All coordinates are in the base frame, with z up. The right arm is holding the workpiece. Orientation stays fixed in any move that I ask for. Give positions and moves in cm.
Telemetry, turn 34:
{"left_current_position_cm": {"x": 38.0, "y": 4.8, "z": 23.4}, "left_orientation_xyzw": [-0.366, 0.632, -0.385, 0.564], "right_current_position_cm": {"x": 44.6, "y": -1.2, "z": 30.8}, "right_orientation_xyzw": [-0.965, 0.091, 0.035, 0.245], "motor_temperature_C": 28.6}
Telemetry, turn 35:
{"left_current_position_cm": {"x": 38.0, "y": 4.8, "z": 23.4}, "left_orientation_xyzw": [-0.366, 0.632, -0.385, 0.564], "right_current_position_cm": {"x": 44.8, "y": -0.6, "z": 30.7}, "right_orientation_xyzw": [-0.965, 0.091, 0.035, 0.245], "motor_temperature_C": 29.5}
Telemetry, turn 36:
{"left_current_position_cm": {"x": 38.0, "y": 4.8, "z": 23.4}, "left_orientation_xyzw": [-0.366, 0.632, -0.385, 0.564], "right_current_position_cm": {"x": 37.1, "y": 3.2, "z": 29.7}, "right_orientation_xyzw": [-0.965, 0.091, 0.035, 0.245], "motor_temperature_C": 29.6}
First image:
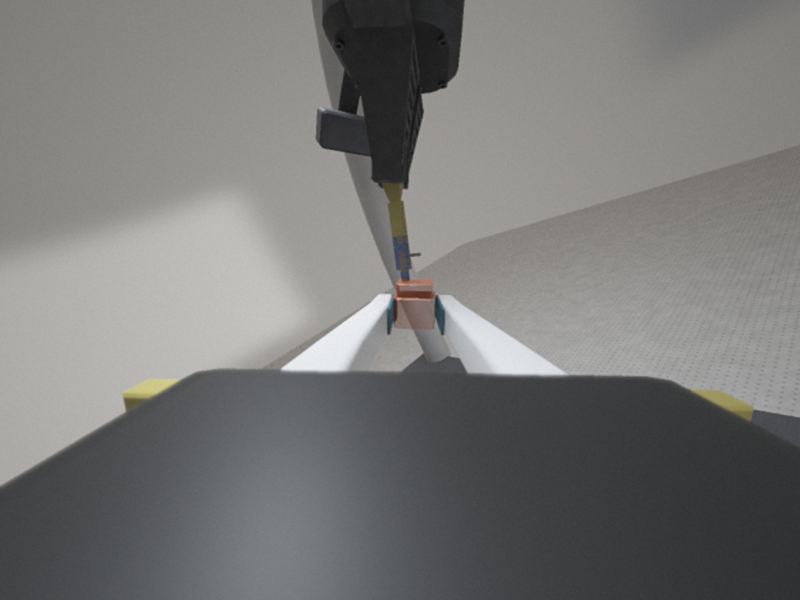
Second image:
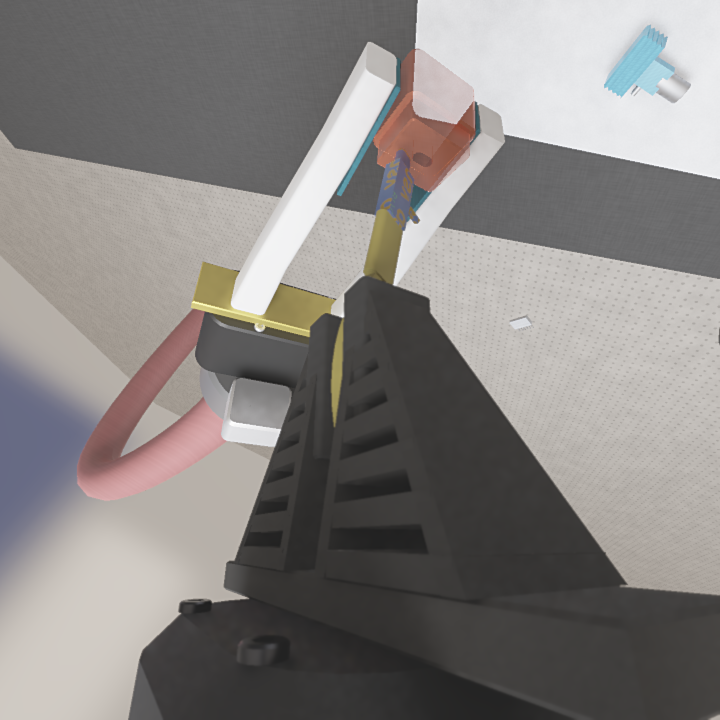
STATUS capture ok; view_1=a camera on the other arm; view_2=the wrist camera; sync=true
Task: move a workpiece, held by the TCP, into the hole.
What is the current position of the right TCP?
{"x": 37.1, "y": 3.2, "z": 29.7}
